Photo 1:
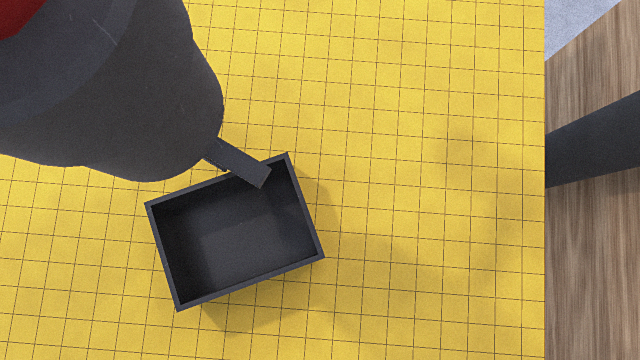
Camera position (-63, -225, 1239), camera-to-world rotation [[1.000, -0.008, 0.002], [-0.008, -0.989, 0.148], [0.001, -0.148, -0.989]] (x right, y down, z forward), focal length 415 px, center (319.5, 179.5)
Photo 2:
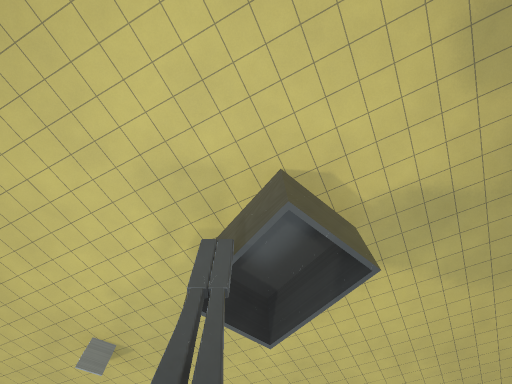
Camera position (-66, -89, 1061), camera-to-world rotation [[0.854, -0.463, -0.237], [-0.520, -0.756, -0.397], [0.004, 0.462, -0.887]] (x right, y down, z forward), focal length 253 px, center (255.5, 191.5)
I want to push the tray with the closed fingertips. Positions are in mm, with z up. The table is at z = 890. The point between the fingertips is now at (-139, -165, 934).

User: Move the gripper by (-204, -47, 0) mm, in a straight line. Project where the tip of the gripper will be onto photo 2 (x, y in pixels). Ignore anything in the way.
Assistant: (62, 373)

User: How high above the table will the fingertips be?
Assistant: 44 mm

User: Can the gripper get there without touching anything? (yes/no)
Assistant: yes

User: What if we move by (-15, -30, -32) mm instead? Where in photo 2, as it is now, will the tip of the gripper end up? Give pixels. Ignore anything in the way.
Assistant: (229, 251)

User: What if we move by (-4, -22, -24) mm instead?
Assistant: (234, 244)

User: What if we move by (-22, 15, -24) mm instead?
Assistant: (184, 220)

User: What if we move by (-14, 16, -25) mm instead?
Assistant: (192, 213)

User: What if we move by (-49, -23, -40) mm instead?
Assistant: (192, 255)

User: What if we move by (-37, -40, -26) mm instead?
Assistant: (213, 275)

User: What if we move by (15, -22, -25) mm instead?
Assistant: (256, 233)
